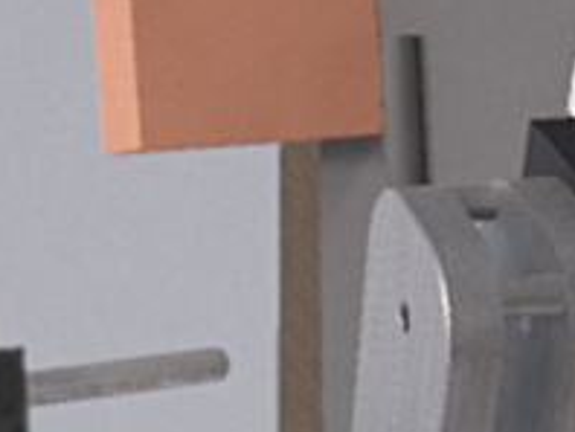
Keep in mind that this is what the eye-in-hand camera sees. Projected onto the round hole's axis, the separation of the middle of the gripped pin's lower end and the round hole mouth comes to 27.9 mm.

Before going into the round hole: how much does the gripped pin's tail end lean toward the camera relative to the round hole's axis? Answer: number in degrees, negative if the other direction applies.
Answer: 5
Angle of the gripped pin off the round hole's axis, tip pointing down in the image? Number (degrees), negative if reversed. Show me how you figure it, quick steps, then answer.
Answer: Tip at [230, 362]
20 mm back along its center line: [62, 384]
If it were straight, that would be at [60, 377]
The difference has a component of 7.1 px down in the image
At about 8.7 px/mm, that's 7.1 / 8.7 = 0.8 mm
Its tail end leans asin(0.8 / 20) = 2° that way, so its tip points up in the image
Final answer: -2
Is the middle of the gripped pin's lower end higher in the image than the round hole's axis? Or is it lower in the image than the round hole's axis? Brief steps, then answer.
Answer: Tip at [230, 362], round hole at [404, 318]
Gap along the axis ≈ 27.9 mm
Pushed straight in, it lands at [460, 342]
Its miss has a component of 28.8 px down in the image
Scale that way ≈ 7.9 px/mm
Offset = 28.8 / 7.9 = 3.6 mm
Final answer: Lower
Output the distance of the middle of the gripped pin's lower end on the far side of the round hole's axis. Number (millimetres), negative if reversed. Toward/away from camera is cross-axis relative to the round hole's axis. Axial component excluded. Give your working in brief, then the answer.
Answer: Tip at [230, 362], round hole at [404, 318]
Gap along the axis ≈ 27.9 mm
Pushed straight in, it lands at [460, 342]
Its miss has a component of 53.3 px toward the camera
Scale that way ≈ 2.41 px/mm
Offset = 53.3 / 2.41 = 22.1 mm
Final answer: -22.1
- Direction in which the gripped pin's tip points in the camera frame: [0.97, -0.13, 0.21]
